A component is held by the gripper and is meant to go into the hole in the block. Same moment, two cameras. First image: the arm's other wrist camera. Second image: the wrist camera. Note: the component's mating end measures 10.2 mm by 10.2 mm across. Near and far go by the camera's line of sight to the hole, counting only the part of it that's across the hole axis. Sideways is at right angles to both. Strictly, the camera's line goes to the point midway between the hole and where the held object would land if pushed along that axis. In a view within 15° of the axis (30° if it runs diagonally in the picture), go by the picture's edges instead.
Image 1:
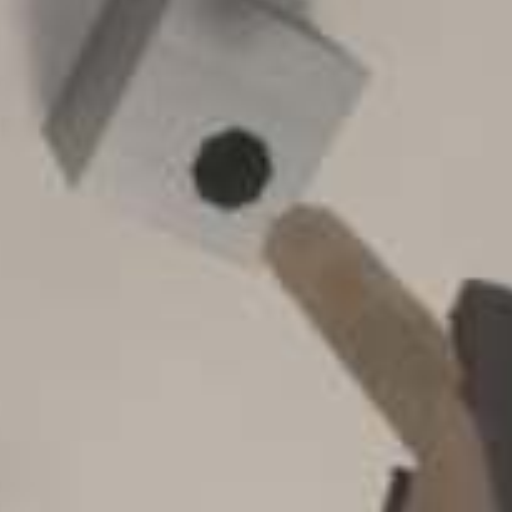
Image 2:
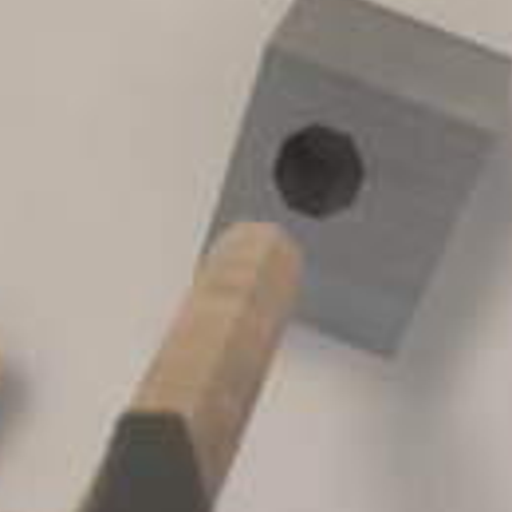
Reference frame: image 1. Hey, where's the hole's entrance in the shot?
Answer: (232, 169)
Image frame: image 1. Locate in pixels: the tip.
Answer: (303, 243)
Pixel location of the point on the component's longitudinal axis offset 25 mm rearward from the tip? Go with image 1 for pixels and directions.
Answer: (370, 322)
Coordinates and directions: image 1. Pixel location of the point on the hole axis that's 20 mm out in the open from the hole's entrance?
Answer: (273, 221)
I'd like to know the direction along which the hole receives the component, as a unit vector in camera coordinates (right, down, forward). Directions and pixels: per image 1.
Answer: [-0.28, -0.46, 0.84]
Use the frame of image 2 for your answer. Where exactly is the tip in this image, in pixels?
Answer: (257, 265)
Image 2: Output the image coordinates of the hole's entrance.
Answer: (318, 172)
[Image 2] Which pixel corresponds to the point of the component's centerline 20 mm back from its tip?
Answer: (216, 357)
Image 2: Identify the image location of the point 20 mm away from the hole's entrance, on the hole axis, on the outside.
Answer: (285, 241)
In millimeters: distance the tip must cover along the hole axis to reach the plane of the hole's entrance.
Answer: 26.8 mm
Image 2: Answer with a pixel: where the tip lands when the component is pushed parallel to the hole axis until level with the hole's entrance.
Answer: (304, 170)
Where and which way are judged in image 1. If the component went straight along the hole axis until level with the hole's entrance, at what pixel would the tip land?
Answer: (244, 172)
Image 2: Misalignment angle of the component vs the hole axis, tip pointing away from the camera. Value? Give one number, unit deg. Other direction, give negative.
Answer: -1
